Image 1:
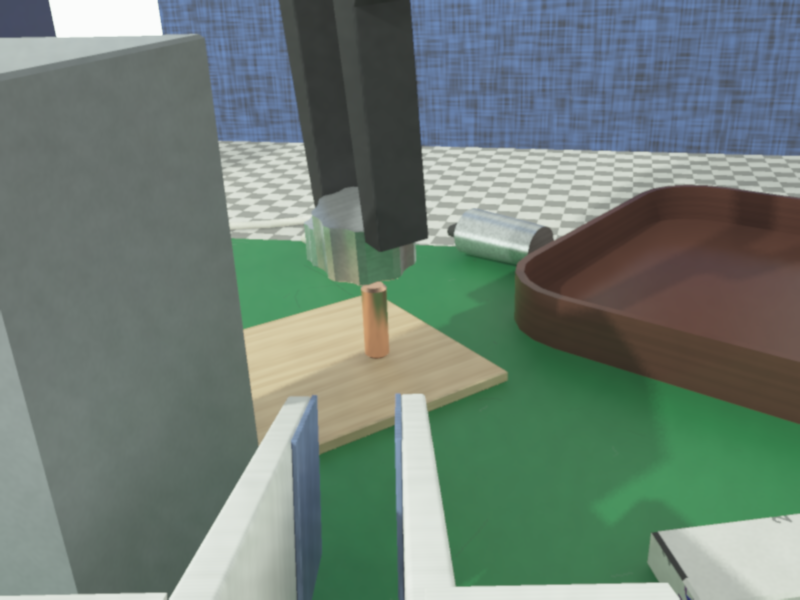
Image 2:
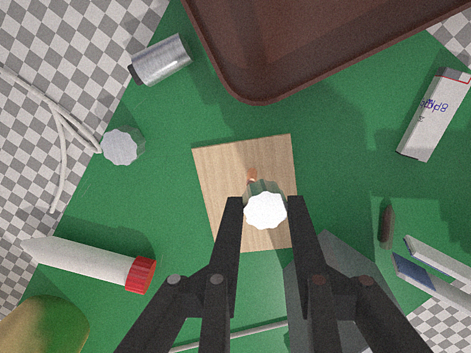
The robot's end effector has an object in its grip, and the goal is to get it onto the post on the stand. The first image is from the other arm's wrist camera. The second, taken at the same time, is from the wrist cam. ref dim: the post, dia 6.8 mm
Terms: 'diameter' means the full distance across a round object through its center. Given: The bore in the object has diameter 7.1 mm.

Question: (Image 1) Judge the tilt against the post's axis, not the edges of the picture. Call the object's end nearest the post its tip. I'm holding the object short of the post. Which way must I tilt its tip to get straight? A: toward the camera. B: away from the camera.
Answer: A
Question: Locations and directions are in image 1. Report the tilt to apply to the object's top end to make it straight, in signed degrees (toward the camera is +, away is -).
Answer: -9°
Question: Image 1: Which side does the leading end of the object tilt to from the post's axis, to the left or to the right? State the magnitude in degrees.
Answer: right, 1°
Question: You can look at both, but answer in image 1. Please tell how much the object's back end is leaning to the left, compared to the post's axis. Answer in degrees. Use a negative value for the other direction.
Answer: 1
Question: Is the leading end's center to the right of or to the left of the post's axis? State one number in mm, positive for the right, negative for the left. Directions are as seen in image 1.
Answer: -1
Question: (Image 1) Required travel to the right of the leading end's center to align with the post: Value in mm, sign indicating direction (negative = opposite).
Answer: 1
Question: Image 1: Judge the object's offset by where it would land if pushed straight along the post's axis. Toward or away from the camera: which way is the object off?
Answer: Toward the camera
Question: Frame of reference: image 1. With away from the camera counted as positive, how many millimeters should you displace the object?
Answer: 8 mm
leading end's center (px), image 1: (367, 260)
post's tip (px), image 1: (373, 284)
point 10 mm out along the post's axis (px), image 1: (371, 249)
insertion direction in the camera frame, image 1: [0.04, 0.91, 0.40]
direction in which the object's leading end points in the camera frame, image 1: [0.05, 0.83, 0.55]
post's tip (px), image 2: (251, 184)
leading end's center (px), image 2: (262, 197)
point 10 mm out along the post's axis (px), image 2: (250, 190)
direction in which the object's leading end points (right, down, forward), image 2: [-0.08, -0.44, 0.89]
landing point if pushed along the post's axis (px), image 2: (262, 190)
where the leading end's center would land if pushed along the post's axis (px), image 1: (369, 296)
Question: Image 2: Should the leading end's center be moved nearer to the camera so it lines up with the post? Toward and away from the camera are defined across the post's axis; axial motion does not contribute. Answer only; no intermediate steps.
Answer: yes
